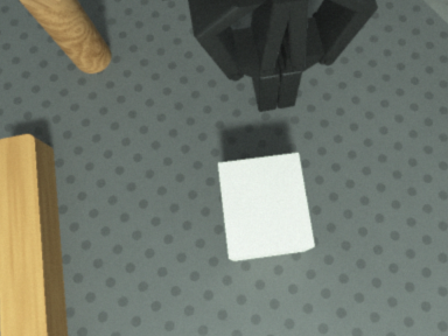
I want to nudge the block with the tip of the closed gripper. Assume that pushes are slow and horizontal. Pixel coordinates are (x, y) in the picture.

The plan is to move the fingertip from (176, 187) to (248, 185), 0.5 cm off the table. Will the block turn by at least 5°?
Yes
